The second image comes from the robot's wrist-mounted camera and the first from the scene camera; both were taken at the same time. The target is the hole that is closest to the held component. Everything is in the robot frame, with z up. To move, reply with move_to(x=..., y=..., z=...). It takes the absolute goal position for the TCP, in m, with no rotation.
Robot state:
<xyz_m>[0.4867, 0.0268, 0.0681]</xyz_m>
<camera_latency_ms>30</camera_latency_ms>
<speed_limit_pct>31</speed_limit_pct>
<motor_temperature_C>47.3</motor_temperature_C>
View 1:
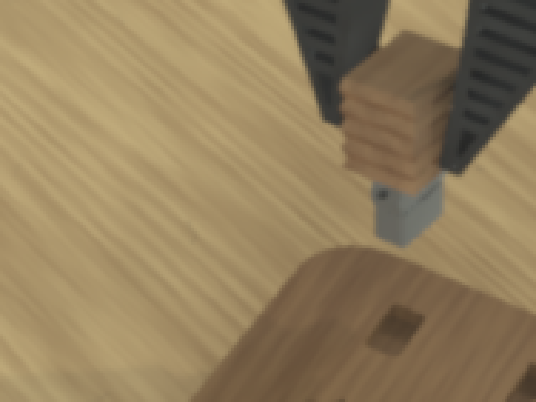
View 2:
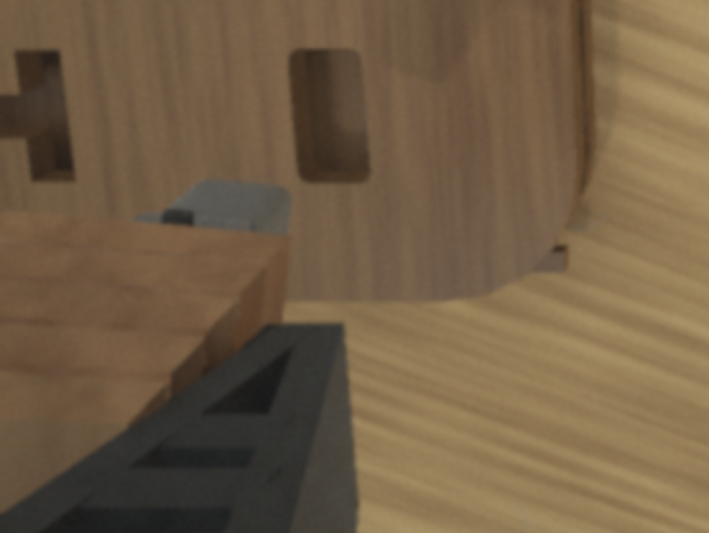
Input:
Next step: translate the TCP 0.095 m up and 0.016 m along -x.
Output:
move_to(x=0.4707, y=0.0268, z=0.1631)
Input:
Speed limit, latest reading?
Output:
31%
